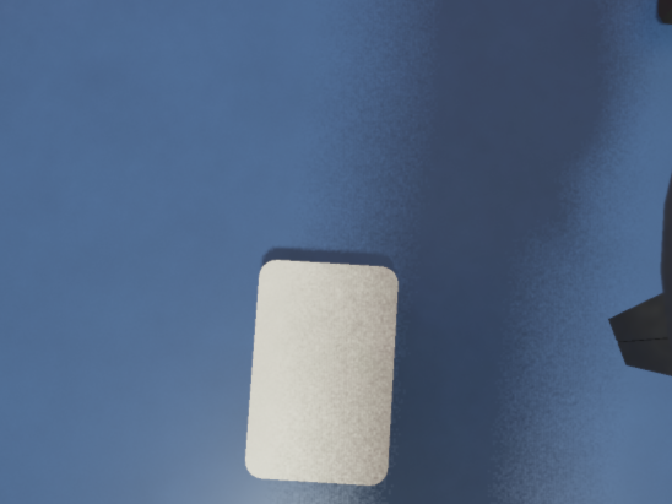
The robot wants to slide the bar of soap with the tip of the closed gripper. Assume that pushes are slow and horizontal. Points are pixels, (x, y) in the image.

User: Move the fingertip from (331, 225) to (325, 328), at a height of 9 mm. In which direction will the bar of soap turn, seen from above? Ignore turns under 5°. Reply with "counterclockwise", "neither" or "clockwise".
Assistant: neither
